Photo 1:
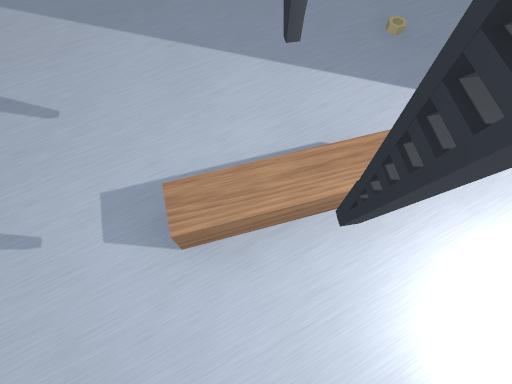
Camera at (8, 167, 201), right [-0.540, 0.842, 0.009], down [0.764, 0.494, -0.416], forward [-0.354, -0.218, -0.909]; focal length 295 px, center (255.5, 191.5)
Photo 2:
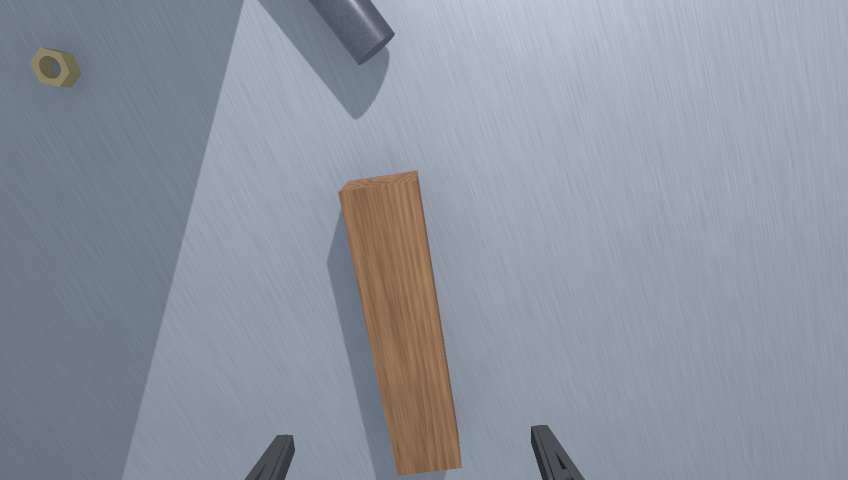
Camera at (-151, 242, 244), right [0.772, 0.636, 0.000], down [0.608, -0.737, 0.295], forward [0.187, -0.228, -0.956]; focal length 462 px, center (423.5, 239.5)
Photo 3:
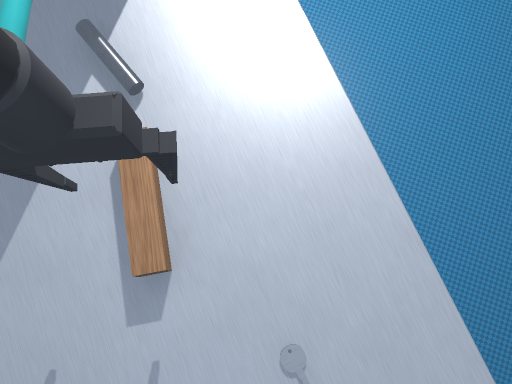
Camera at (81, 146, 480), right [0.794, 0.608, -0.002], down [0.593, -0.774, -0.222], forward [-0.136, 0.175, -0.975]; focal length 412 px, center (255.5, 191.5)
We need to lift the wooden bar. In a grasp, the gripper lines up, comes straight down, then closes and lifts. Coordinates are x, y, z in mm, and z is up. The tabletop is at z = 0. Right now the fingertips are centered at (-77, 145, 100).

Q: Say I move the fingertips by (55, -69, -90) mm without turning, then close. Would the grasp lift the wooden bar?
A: No

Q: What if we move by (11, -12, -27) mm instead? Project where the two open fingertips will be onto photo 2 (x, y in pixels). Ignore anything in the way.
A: (316, 429) and (517, 421)

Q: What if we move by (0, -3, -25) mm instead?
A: (306, 405) and (513, 397)
